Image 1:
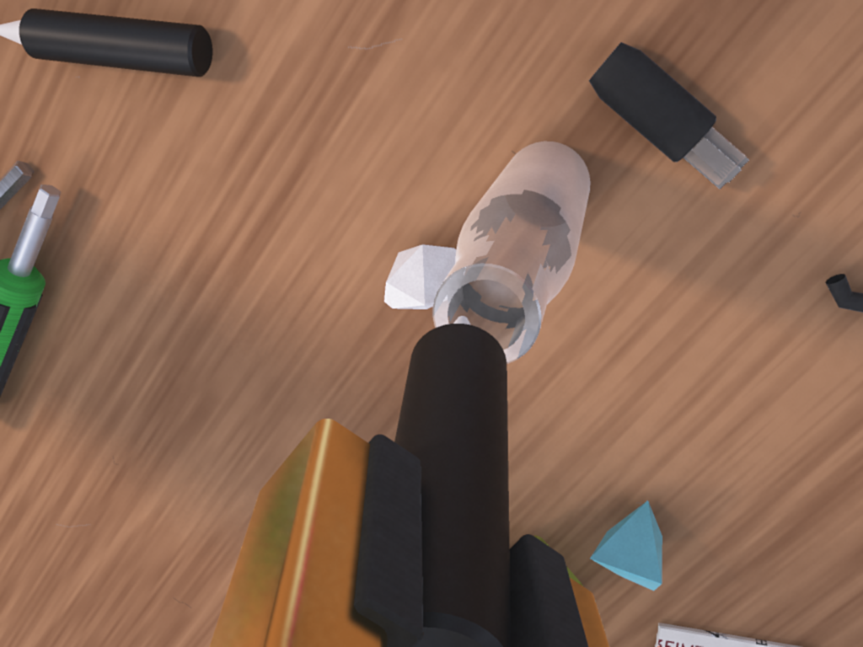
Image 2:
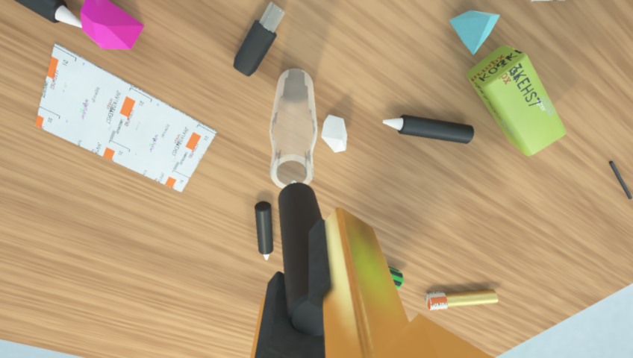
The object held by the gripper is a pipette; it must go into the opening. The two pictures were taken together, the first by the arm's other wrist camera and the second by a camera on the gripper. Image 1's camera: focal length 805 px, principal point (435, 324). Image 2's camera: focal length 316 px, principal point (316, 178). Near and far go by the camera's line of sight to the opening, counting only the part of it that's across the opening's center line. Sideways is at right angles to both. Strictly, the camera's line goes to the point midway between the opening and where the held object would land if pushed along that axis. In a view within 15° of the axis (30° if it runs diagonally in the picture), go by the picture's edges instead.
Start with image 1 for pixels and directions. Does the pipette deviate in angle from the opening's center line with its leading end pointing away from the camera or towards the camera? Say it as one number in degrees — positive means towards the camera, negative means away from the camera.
3

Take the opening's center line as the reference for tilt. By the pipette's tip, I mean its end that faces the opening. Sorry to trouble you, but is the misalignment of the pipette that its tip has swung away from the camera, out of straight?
No
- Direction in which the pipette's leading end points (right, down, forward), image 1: [0.07, -0.47, 0.88]

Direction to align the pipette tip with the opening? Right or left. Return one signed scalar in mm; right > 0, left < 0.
3.6

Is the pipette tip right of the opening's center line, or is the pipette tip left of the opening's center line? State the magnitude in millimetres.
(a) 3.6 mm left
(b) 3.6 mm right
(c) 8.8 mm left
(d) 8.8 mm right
a
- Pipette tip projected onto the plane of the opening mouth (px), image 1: (463, 318)
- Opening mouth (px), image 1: (485, 316)
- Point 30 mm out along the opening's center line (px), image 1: (454, 385)
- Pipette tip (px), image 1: (462, 320)
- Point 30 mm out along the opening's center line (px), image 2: (290, 216)

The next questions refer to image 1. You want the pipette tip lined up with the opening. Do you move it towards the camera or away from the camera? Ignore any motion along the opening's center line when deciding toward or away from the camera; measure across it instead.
Towards

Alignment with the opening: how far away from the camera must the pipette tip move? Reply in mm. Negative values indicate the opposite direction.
-2.2

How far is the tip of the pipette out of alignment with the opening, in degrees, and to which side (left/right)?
10 degrees, left
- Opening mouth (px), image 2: (291, 173)
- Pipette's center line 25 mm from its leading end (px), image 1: (455, 394)
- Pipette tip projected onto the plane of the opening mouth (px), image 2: (293, 180)
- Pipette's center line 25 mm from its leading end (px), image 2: (299, 210)
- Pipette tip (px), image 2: (293, 182)

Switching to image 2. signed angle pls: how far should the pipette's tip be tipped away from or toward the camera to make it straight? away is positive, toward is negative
-9°

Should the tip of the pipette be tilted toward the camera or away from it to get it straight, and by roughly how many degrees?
Toward the camera, 9°
